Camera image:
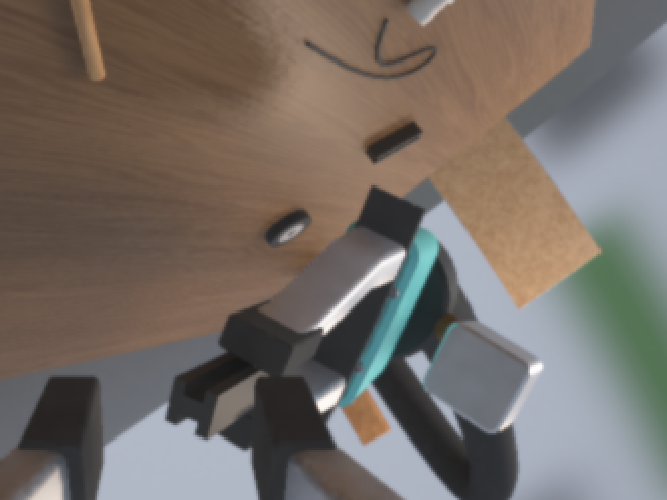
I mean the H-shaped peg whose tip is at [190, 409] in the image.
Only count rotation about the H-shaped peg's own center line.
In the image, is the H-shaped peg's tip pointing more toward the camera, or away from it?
Toward

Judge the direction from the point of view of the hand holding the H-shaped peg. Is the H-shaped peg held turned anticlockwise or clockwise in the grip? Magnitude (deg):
Clockwise, 8°

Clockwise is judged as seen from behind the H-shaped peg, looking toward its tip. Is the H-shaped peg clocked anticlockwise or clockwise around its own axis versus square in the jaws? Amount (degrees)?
Clockwise, 8°

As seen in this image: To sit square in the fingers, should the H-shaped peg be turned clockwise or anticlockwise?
Clockwise
